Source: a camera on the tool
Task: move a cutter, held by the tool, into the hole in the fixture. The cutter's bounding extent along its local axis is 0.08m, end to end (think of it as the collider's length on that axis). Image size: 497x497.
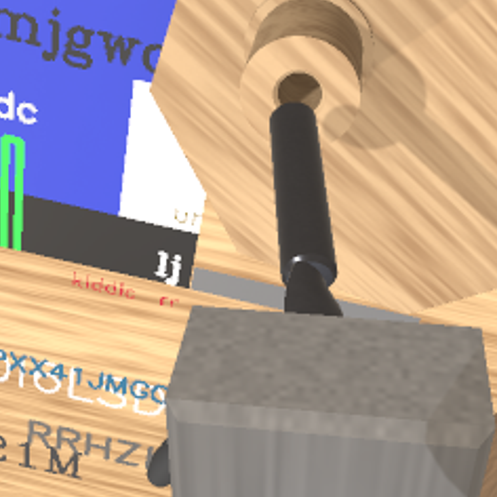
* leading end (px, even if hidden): [292, 119]
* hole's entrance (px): [299, 95]
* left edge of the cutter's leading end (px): [273, 117]
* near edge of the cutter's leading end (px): [296, 103]
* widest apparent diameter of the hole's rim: 45 px
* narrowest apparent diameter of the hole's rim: 42 px
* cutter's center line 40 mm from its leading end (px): [311, 299]
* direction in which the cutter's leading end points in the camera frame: [-0.04, -0.72, 0.69]
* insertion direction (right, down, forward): [0.11, -0.58, 0.81]
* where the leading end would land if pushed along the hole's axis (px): [298, 89]
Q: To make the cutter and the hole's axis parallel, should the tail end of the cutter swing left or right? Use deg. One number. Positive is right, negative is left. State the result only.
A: -10
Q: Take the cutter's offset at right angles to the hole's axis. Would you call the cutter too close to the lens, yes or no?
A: Yes
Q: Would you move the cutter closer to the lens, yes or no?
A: No
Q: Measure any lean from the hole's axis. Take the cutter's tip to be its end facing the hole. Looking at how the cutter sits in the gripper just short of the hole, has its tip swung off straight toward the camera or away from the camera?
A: Its tip has swung 9° toward the camera.
